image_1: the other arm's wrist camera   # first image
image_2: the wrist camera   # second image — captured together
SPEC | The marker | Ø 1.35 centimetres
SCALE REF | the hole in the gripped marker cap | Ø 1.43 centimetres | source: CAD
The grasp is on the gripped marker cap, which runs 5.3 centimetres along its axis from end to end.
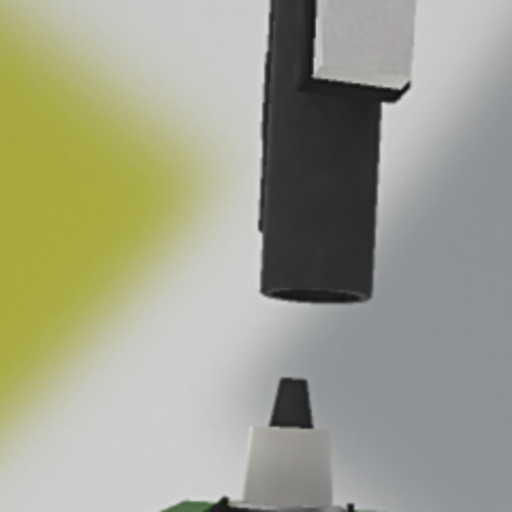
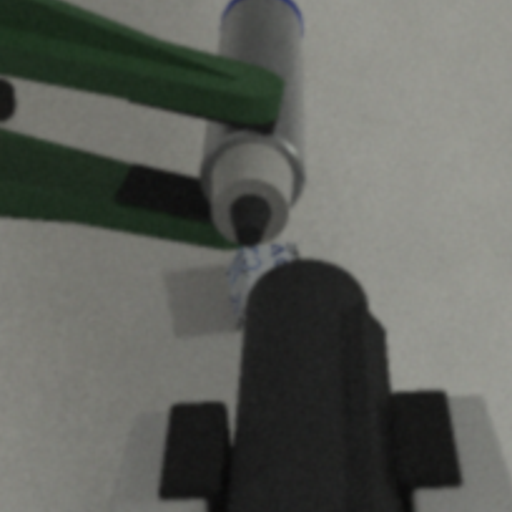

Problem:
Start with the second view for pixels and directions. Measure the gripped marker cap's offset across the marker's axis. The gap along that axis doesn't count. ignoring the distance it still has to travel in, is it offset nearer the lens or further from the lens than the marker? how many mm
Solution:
further from the lens, 3.8 mm
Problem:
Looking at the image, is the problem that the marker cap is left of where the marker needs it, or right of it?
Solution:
It's right of it.
